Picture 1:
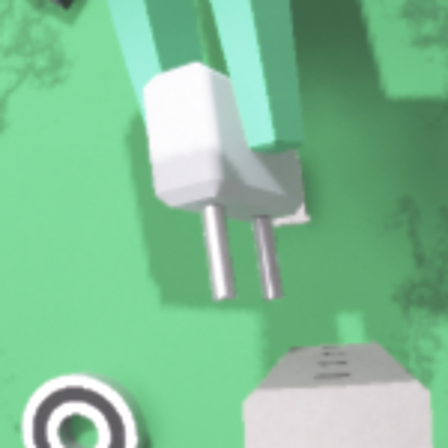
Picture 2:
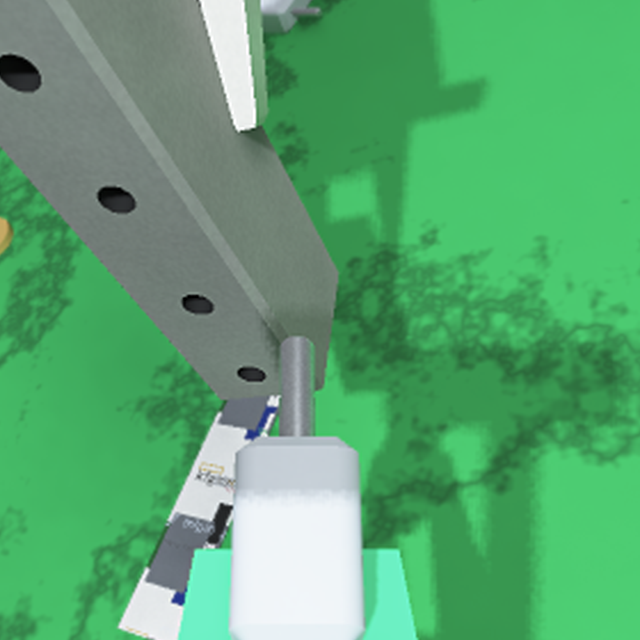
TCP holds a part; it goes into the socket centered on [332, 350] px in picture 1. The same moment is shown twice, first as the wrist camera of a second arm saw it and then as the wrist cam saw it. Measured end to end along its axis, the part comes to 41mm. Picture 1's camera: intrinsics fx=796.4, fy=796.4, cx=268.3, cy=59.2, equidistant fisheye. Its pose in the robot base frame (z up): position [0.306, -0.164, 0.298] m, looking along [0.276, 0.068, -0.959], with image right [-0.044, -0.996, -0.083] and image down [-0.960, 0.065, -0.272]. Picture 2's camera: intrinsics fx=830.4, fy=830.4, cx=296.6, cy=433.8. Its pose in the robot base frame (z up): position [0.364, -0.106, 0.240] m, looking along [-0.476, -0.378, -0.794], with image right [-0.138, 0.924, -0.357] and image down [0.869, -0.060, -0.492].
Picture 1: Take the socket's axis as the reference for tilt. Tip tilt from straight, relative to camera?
4° toward the camera.
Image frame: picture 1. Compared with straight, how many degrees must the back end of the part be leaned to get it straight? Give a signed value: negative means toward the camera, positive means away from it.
-4°
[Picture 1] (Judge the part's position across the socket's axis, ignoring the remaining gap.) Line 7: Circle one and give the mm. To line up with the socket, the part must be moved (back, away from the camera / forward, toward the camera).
Back, away from the camera, 2.0 mm
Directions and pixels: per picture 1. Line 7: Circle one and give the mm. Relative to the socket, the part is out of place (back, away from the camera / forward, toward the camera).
Forward, toward the camera, 2.0 mm
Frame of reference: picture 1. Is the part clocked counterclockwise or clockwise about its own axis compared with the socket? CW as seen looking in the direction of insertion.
Clockwise
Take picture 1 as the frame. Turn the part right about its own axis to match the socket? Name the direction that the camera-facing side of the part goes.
Yes
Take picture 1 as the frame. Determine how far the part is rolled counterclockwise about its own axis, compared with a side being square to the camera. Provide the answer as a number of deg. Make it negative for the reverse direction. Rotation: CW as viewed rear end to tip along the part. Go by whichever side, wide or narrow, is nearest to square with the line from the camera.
-27
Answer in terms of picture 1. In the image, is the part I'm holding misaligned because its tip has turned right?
Yes
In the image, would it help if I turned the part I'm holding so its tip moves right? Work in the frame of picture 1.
No
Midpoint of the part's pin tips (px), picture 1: (251,299)
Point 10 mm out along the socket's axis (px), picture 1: (330,296)
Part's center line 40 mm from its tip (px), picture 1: (221,94)
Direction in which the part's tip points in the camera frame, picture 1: [0.15, 0.92, -0.36]
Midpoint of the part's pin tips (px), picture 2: (297,380)
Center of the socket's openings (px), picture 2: (226,341)
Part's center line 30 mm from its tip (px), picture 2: (297,592)
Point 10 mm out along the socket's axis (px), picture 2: (214,397)
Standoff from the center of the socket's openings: 10.1 mm
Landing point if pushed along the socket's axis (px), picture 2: (306,321)
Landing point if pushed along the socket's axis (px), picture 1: (253,354)
